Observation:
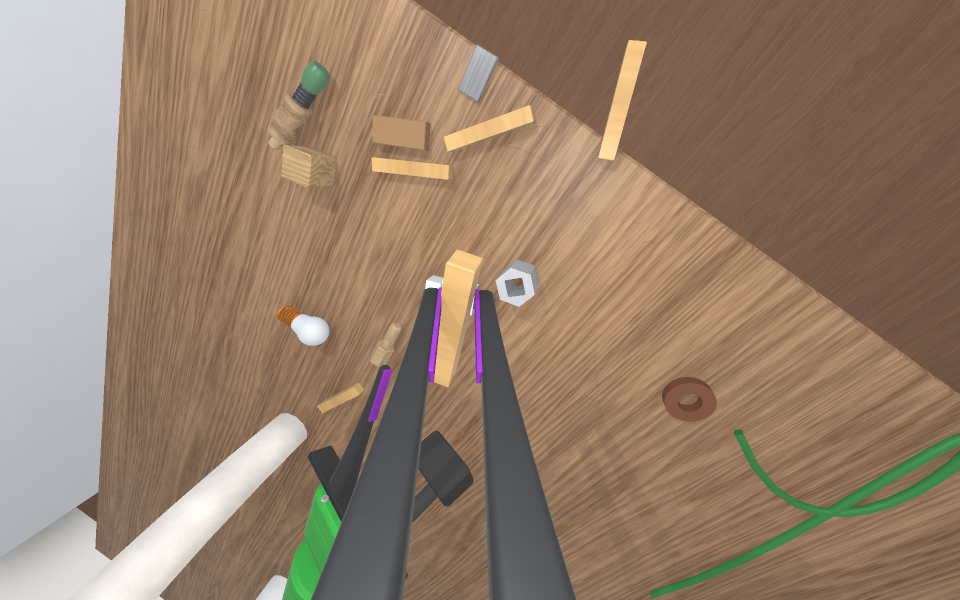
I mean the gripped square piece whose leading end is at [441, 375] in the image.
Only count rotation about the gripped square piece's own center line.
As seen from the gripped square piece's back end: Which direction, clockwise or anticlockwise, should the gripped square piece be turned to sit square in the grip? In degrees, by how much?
Anticlockwise, 19 degrees
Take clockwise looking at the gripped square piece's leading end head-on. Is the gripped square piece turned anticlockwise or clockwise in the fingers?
Anticlockwise
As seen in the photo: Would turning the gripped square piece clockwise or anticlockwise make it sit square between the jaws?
Anticlockwise
